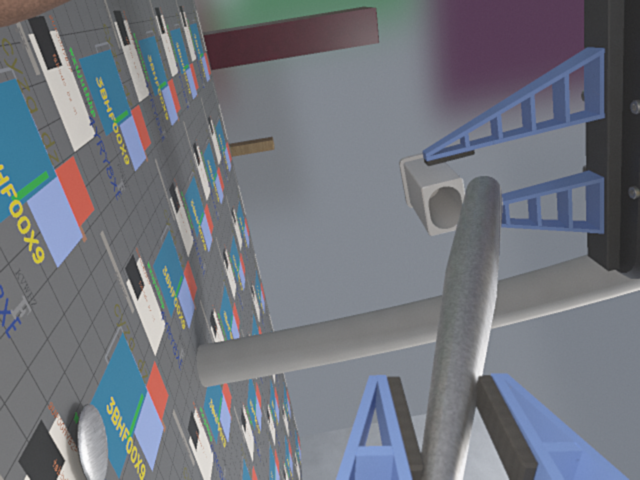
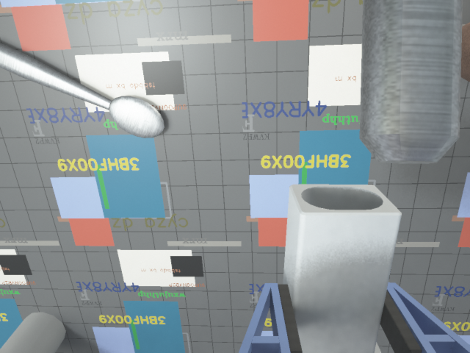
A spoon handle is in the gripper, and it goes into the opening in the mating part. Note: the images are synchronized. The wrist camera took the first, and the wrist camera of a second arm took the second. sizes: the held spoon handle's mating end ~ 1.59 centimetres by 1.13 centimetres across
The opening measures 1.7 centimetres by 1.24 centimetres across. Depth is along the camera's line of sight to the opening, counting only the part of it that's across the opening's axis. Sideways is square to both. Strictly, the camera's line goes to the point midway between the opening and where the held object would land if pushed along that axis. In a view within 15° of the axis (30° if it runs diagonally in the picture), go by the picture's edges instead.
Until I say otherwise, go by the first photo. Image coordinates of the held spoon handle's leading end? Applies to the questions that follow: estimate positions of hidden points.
(485,193)
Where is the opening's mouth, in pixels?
(445,208)
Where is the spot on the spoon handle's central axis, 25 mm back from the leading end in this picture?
(480,223)
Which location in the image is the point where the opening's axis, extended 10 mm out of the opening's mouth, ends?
(453,217)
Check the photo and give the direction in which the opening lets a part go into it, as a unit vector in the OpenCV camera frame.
[-0.04, -0.42, 0.91]
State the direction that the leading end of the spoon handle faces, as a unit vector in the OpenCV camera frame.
[0.32, -0.45, 0.83]
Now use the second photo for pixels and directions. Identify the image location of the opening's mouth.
(341,197)
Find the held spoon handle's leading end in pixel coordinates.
(406,162)
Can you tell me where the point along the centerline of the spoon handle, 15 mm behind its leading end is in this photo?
(409,74)
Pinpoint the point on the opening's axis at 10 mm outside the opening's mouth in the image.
(347,151)
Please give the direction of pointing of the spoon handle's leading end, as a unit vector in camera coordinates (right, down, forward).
[-0.03, 1.00, 0.00]
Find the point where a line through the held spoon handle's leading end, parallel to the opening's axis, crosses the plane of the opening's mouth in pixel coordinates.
(395,222)
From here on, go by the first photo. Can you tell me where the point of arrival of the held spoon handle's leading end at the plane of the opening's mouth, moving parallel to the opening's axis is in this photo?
(474,183)
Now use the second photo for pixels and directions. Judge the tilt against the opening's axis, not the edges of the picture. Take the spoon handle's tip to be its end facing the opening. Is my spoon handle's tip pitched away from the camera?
No.
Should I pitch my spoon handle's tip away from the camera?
Yes.
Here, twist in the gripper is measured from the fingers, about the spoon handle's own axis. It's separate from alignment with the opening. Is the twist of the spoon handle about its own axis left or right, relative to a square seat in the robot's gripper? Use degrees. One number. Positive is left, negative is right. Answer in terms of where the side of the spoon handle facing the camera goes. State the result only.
-17
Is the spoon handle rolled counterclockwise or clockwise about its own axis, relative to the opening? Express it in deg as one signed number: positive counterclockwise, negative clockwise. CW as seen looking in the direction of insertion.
1
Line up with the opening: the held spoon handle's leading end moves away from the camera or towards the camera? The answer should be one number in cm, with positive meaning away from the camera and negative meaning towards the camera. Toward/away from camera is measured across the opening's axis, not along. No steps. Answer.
0.79
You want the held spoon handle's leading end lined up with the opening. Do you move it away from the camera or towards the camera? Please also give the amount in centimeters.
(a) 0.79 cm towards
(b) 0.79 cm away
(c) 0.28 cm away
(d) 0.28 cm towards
b
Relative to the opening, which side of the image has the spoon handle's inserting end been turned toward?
Right
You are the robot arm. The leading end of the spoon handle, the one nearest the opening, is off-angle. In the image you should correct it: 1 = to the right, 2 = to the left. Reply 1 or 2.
2
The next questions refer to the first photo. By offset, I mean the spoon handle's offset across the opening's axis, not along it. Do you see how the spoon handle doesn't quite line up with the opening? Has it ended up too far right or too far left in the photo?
It's ended up too far right.
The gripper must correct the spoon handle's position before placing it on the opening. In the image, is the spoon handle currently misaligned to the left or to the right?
To the right
